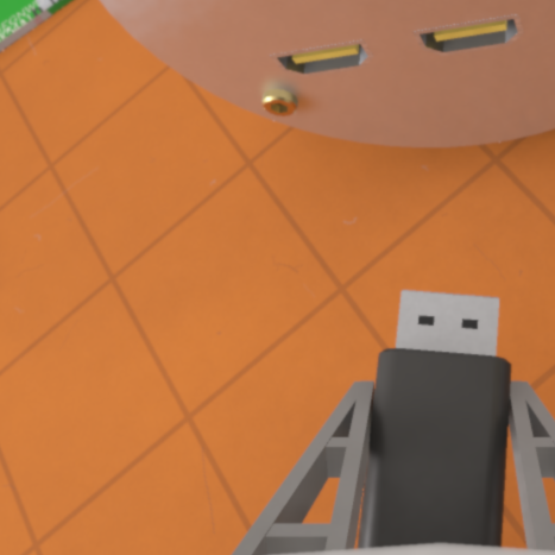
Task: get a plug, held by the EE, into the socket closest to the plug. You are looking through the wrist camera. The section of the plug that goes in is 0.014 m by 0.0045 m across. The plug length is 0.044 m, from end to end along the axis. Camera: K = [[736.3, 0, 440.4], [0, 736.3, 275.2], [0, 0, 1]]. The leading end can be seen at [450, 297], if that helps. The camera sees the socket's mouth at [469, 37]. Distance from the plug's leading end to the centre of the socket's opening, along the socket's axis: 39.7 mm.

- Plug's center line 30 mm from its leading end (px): [432, 513]
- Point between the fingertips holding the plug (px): [440, 394]
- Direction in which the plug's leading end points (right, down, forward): [0.08, -0.95, 0.30]
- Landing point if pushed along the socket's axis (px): [458, 66]
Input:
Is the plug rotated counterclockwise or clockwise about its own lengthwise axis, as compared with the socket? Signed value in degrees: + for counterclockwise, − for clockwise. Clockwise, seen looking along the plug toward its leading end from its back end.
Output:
-17
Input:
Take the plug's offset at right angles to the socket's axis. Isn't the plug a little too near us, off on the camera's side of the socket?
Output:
No
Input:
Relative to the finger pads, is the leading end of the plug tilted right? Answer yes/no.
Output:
Yes
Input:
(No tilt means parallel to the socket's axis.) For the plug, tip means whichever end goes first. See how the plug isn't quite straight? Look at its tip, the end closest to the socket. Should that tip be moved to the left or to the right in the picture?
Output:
Left
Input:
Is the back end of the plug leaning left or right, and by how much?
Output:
Left, 3°
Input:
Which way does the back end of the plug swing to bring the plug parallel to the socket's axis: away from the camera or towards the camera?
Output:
Towards
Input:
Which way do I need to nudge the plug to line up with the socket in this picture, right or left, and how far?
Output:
Right, 1.7 mm
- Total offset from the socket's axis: 7.7 mm
